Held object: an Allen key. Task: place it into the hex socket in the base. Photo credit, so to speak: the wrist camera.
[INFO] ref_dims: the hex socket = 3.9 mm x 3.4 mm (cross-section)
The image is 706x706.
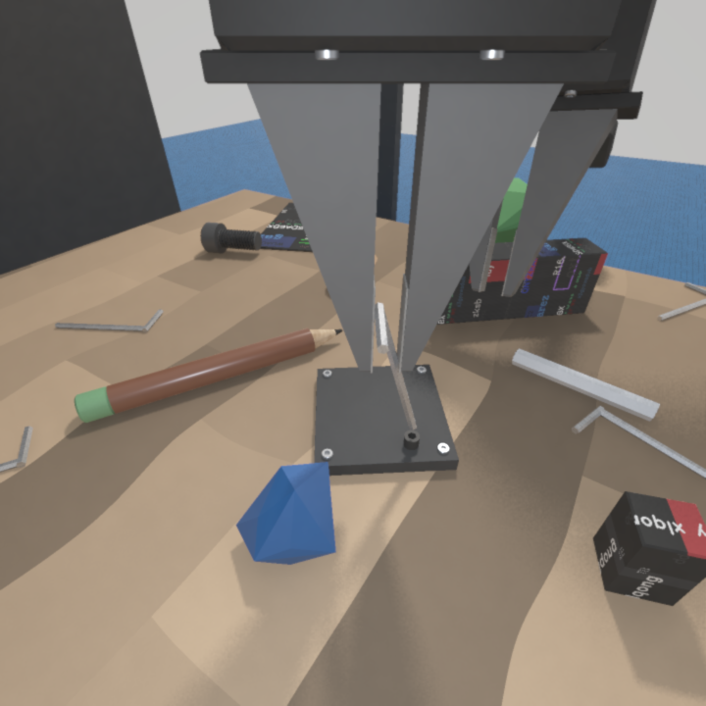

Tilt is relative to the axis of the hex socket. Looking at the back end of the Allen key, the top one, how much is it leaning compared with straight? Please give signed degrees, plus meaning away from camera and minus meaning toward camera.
-3.9°

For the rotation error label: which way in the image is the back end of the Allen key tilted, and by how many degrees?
Left, 14.7°
